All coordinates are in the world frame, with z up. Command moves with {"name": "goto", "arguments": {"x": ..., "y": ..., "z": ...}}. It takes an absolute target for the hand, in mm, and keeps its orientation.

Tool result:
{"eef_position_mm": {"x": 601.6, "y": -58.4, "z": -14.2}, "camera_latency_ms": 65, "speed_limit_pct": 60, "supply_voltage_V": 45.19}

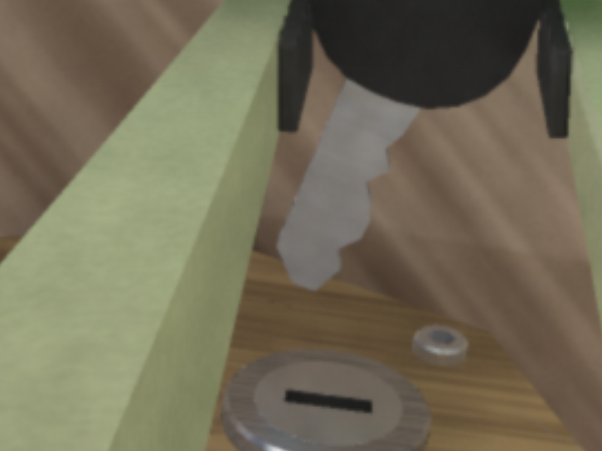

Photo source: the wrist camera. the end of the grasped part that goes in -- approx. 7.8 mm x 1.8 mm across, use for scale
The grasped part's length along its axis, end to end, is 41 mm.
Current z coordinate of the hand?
-14.2
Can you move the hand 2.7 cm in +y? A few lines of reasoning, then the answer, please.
Now at {"x": 601.6, "y": -58.4, "z": -14.2}
Move by {"x": 0.0, "y": 27.0, "z": 0.0}
x: 601.6 + 0.0 = 601.6
y: -58.4 + 27.0 = -31.4
z: -14.2 + 0.0 = -14.2
Answer: {"name": "goto", "arguments": {"x": 601.6, "y": -31.4, "z": -14.2}}
